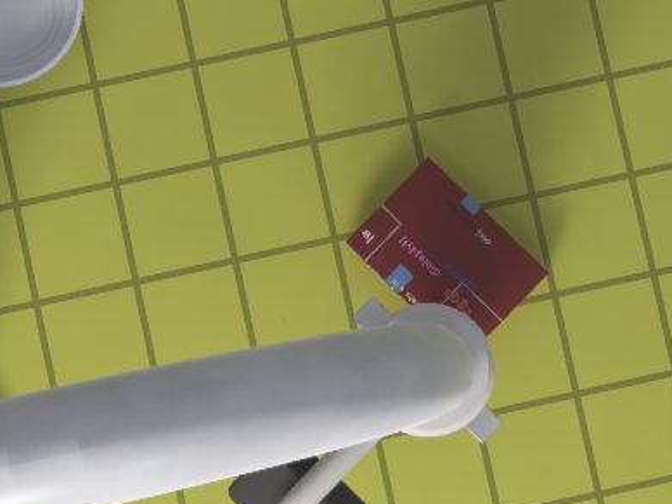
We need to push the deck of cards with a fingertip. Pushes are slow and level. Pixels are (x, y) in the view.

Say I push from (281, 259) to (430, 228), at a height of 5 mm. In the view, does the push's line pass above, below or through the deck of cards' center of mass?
Above it

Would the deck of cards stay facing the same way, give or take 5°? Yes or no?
No
